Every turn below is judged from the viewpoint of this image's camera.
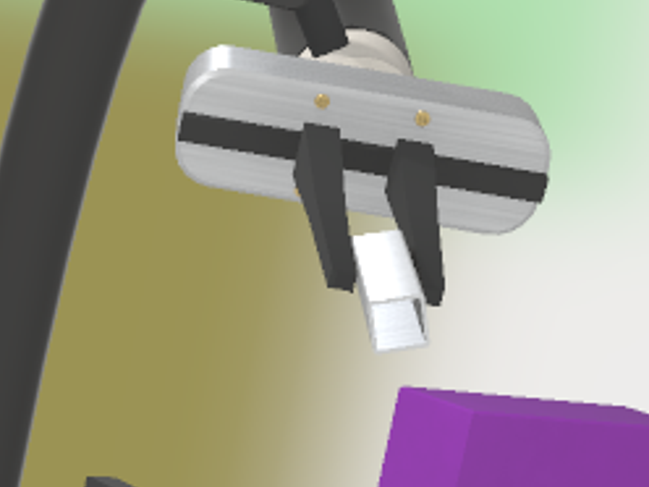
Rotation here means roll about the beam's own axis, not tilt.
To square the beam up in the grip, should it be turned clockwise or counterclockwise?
clockwise
